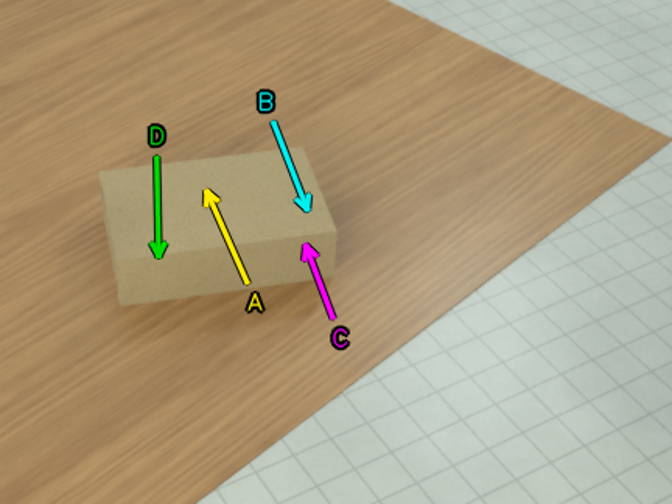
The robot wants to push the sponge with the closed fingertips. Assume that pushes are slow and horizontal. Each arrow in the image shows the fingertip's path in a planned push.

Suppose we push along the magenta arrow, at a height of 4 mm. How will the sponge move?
It slides, and turns counterclockwise by about 25° (seen from above).
